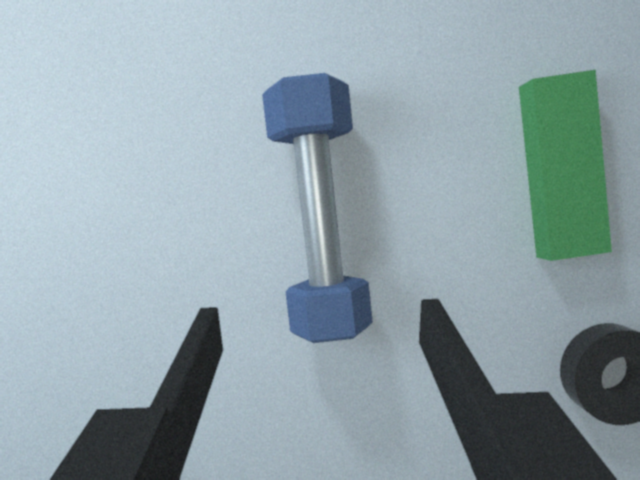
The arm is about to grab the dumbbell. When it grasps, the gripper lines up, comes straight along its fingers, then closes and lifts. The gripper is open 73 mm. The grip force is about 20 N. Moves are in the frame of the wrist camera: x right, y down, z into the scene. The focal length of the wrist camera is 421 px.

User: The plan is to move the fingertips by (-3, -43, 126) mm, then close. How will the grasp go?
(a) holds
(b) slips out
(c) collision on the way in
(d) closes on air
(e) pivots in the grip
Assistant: b
